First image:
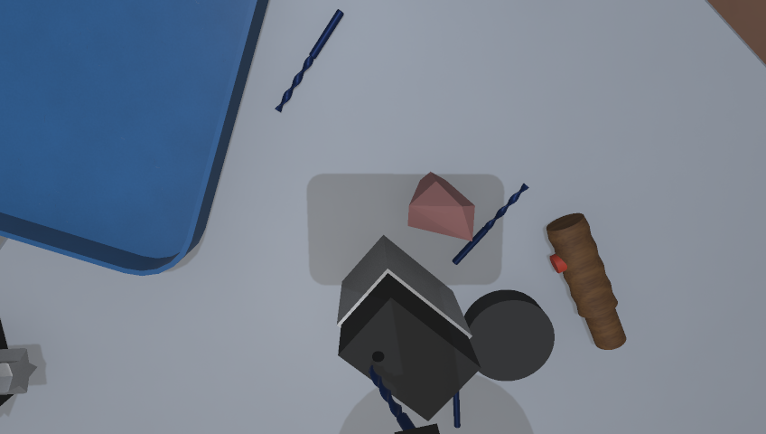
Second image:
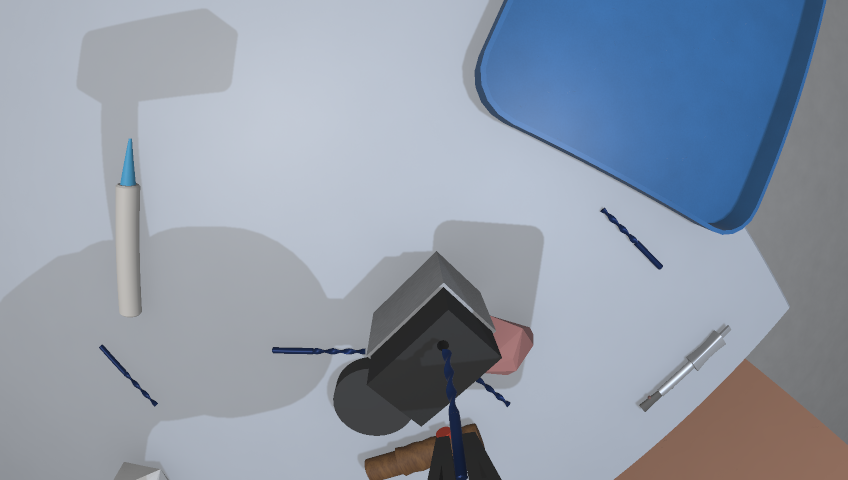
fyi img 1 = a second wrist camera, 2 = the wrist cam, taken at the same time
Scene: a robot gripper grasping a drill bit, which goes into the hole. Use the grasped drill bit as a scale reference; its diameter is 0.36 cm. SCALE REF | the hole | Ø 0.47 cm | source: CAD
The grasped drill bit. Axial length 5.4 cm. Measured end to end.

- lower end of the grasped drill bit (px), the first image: (371, 369)
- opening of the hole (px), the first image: (378, 356)
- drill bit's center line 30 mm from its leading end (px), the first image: (402, 418)
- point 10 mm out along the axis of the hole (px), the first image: (378, 371)
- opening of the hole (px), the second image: (442, 345)
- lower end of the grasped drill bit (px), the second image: (446, 350)
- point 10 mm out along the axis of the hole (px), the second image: (444, 358)
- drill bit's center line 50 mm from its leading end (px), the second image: (460, 469)
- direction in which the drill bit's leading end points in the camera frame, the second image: [-0.05, -0.54, 0.84]
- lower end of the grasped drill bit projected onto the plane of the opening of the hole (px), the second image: (444, 339)
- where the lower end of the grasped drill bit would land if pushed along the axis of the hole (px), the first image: (370, 355)
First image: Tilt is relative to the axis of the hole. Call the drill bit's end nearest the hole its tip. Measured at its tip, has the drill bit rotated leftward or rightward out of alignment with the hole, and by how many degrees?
Leftward, 18°
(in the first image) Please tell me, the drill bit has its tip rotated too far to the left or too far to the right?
Too far to the left.
